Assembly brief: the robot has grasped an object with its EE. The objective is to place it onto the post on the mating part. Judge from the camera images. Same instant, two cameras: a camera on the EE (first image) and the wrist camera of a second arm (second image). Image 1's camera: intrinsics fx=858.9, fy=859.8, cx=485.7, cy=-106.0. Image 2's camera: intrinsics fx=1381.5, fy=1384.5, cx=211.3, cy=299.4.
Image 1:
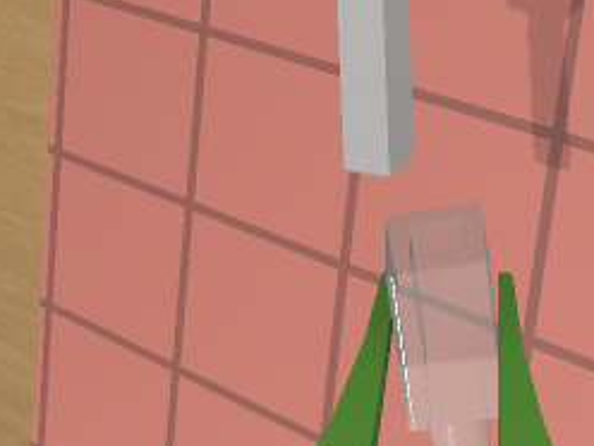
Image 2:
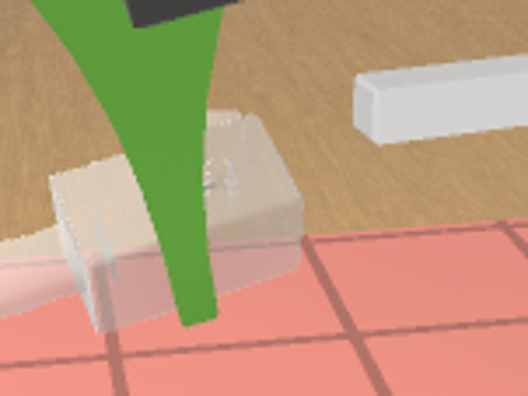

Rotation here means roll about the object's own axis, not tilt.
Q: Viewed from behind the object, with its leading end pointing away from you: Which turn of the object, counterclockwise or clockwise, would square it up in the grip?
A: Counterclockwise
